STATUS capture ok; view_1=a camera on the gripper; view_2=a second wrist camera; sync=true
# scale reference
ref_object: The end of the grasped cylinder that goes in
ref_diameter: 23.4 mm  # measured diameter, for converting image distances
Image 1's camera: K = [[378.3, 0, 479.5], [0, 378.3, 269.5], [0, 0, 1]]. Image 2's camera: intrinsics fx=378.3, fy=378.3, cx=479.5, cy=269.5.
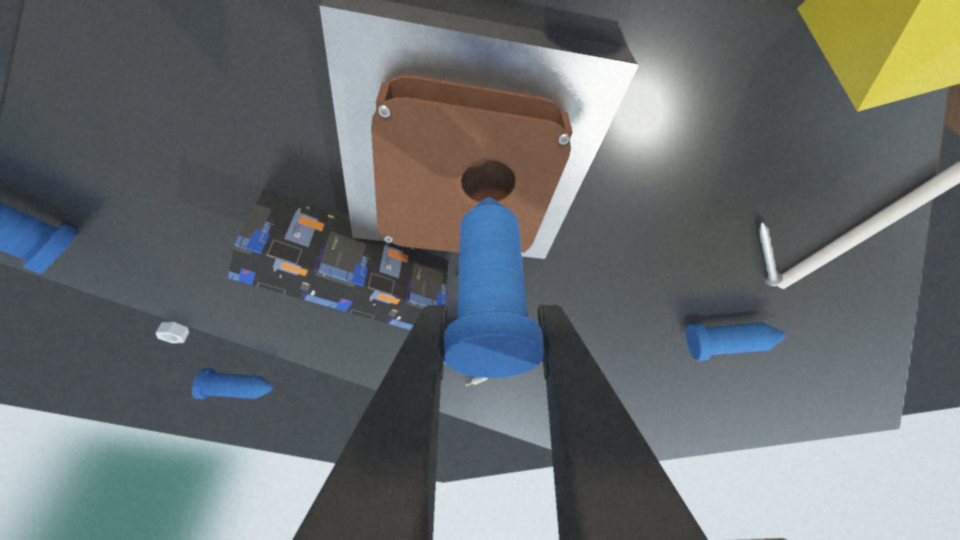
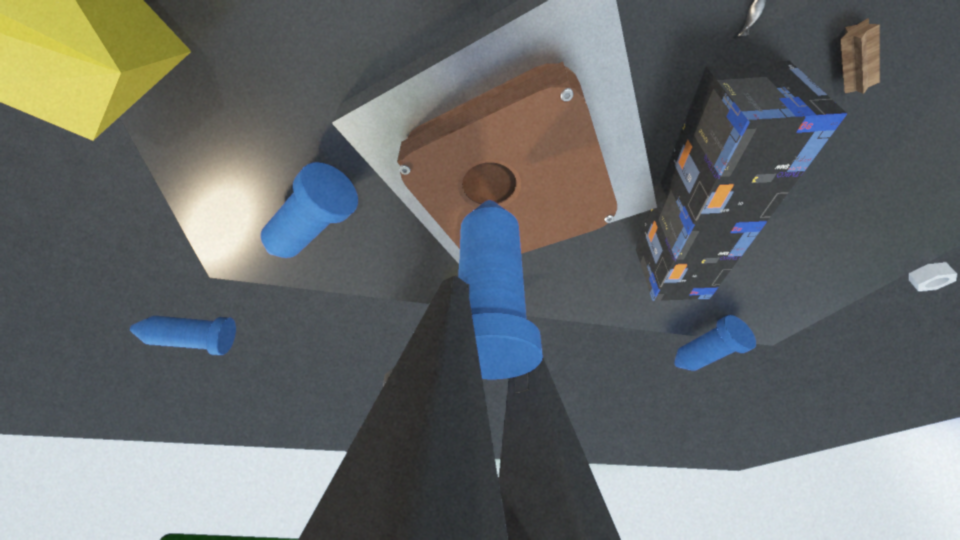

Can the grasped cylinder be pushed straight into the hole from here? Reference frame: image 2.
Yes. It's lined up and straight, so slide it straight in.
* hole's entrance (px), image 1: (488, 184)
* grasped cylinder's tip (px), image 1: (488, 202)
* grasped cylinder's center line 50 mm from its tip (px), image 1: (491, 302)
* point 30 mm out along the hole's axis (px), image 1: (489, 234)
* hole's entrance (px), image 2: (489, 186)
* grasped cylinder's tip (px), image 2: (489, 205)
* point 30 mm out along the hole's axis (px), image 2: (490, 236)
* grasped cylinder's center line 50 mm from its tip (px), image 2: (491, 304)
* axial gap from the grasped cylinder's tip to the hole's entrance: 12 mm
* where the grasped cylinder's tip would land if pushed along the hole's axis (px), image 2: (489, 186)
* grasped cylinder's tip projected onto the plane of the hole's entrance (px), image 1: (488, 183)
